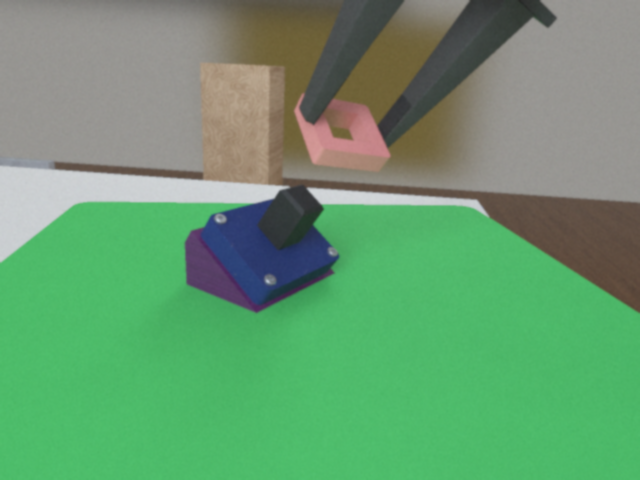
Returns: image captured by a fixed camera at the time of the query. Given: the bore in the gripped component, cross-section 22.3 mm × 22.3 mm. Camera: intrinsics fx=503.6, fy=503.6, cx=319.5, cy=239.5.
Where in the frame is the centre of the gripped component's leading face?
(337, 140)
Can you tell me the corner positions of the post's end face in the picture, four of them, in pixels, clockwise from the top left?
(285, 189), (303, 184), (322, 204), (304, 210)
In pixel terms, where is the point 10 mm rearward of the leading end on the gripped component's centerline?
(345, 126)
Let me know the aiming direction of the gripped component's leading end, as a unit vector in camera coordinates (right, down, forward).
[-0.40, 0.59, 0.70]
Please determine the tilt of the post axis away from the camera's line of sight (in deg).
58°
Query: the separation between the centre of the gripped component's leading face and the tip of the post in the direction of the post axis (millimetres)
39.5 mm
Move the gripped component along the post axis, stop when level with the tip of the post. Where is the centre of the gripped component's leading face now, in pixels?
(300, 194)
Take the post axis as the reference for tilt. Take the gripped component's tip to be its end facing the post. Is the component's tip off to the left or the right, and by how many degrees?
The right, 3°
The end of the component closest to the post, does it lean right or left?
It leans right.
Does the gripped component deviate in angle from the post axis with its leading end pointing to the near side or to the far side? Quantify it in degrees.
far side, 9°
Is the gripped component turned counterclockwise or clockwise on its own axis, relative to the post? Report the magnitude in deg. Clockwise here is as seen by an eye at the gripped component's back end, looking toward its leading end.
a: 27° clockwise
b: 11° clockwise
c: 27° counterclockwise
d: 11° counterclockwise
a
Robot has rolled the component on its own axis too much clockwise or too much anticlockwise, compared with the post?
clockwise
